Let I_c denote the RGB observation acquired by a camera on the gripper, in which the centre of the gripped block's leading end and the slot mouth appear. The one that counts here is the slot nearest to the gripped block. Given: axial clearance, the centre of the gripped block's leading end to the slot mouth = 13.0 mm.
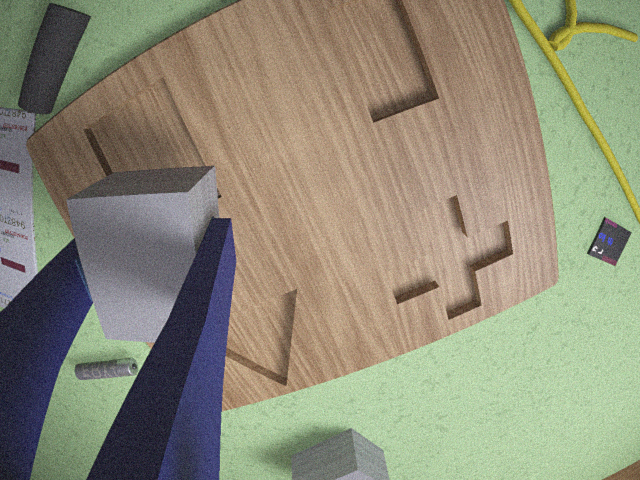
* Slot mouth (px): (148, 161)
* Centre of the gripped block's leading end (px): (170, 234)
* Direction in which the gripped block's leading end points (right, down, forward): [-0.05, -0.40, 0.91]
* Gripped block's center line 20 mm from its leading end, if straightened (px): (152, 257)
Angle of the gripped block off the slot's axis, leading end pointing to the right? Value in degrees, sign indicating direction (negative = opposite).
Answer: 0
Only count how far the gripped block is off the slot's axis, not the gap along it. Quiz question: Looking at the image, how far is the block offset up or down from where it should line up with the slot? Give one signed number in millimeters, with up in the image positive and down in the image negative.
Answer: -26.2 mm
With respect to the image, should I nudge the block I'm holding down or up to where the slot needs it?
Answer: up
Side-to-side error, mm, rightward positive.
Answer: 10.8 mm
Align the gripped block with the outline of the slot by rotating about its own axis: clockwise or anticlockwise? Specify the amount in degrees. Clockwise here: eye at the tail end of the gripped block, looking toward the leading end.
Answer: 23° anticlockwise
